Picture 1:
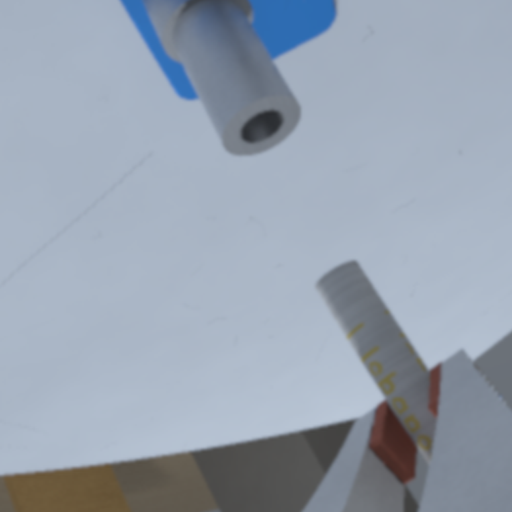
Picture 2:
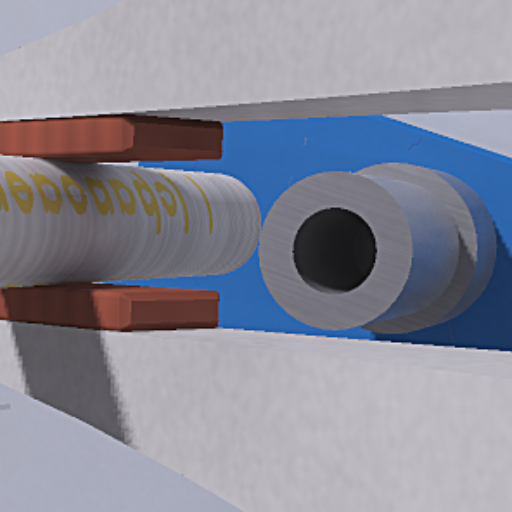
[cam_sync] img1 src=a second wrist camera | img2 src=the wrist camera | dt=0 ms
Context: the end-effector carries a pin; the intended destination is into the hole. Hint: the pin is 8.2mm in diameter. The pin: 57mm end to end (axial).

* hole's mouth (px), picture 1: [262, 126]
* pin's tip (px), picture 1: [336, 275]
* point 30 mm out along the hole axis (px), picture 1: [340, 262]
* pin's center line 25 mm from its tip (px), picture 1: [420, 404]
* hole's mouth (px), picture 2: [334, 251]
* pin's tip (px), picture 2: [214, 224]
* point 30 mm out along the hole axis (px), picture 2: [244, 254]
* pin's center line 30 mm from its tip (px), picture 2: [28, 222]
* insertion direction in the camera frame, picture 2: [0.33, -0.11, 0.94]
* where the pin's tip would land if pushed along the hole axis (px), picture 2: [310, 226]
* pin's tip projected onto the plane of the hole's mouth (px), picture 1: [259, 139]

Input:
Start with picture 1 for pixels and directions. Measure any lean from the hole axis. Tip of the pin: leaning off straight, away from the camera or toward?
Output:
Toward

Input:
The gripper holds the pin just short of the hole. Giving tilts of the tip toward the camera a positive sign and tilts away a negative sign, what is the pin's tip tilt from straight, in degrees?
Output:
+4.8°

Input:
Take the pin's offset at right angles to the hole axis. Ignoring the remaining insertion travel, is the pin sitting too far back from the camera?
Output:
Yes.

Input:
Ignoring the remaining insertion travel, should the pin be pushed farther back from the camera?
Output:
No.

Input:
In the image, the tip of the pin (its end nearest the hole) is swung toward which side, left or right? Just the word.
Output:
left

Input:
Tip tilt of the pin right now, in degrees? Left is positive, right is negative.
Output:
+1.7°

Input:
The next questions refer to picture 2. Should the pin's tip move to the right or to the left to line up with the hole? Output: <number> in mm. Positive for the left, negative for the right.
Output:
-2
